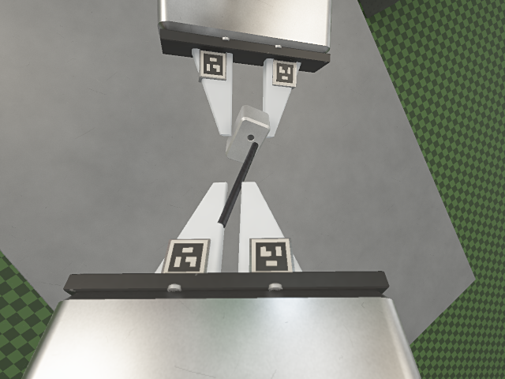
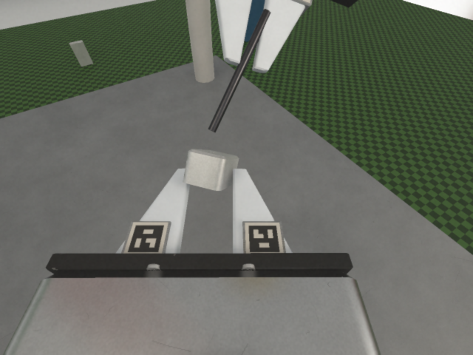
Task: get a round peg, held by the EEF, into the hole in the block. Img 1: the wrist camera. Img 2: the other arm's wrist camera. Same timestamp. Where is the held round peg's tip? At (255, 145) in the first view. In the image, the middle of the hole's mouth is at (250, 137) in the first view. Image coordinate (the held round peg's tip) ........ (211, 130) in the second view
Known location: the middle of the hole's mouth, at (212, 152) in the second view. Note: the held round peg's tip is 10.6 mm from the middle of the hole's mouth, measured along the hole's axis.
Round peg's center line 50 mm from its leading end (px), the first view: (229, 205)
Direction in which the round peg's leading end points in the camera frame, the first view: [0.25, -0.69, 0.68]
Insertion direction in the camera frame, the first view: [0.00, -0.71, 0.70]
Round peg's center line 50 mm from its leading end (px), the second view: (255, 36)
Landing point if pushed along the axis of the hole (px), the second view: (207, 151)
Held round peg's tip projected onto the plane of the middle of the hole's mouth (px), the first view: (255, 135)
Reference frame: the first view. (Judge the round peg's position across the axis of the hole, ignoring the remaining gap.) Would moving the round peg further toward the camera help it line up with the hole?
No
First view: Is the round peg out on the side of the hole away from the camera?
No
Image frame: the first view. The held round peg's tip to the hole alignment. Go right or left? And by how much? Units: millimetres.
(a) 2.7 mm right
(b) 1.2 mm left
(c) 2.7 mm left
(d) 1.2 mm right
c
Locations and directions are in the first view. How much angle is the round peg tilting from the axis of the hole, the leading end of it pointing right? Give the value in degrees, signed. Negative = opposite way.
14.4
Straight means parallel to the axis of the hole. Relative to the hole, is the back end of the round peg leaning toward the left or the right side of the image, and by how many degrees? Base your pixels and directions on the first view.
Toward the left side, 14.4 degrees
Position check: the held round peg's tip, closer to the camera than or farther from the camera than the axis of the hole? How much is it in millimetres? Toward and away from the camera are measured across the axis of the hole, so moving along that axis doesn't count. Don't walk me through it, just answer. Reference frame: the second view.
Closer, 2.2 mm
